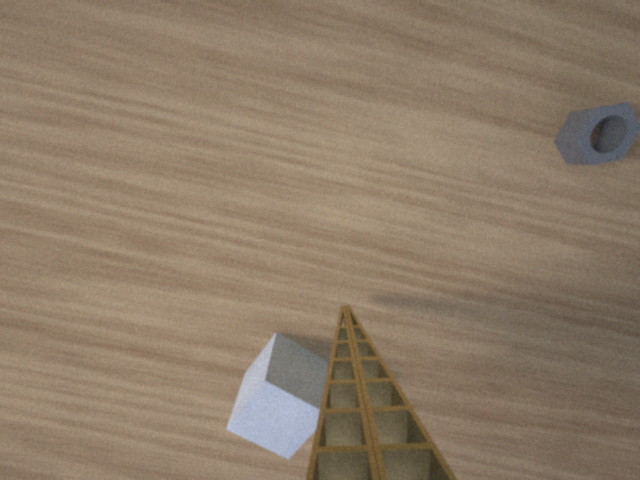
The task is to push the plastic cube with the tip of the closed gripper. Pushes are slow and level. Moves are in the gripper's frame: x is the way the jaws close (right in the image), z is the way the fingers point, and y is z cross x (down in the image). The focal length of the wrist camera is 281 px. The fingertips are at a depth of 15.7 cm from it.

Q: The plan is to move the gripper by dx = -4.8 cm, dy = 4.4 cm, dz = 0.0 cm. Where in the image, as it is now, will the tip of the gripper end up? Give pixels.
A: [267, 376]

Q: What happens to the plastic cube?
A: It slides, and turns counterclockwise by about 40° (seen from above).

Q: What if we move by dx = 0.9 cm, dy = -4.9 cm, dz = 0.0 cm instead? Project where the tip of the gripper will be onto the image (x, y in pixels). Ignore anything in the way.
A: [360, 221]

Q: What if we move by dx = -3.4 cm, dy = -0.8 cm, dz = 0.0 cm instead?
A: [284, 299]
